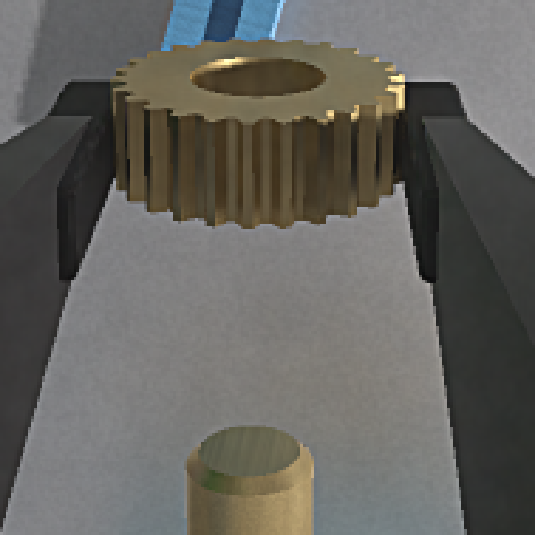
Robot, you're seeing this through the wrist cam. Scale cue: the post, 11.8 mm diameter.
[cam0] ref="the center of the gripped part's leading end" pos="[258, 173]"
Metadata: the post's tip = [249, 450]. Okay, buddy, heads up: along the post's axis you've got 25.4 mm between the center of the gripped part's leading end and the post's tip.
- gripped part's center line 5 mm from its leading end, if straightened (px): [258, 120]
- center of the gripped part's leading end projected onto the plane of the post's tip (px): [259, 430]
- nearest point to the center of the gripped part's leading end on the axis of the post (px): [248, 186]
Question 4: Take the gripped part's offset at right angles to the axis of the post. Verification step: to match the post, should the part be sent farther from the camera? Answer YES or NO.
NO
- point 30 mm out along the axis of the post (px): [247, 136]
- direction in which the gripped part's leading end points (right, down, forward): [-0.01, 0.96, 0.26]
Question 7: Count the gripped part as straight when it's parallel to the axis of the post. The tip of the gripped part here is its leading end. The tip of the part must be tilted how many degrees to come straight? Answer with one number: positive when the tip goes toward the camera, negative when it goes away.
+2°
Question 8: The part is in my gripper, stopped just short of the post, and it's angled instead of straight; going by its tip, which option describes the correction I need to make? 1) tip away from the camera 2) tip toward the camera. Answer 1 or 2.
2
